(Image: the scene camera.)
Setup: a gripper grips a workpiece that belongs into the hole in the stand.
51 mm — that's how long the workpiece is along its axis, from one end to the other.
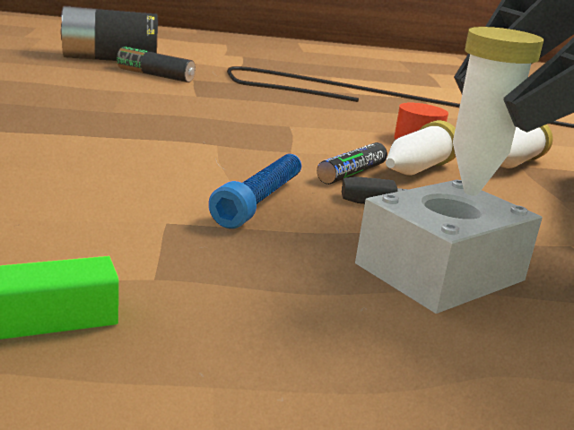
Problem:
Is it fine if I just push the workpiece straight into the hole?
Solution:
No. Swing the workpiece's back end 3° away from the camera, pivoting on its tip. Shift the workpiece 4.5 mm left and 4.0 mm towards the camera. Then slide it straight in.
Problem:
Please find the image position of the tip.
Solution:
[471, 192]
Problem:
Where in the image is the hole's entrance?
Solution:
[453, 205]
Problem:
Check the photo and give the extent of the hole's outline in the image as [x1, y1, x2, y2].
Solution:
[425, 195, 482, 217]
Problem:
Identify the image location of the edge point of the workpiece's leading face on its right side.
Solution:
[478, 194]
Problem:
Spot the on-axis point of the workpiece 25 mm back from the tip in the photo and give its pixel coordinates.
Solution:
[487, 119]
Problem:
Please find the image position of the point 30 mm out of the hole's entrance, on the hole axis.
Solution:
[473, 115]
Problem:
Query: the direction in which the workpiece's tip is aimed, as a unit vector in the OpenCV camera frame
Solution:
[-0.08, 0.90, 0.43]
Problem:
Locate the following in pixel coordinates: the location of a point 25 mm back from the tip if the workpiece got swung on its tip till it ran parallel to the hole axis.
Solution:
[488, 118]
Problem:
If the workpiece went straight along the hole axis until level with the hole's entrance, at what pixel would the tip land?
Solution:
[468, 204]
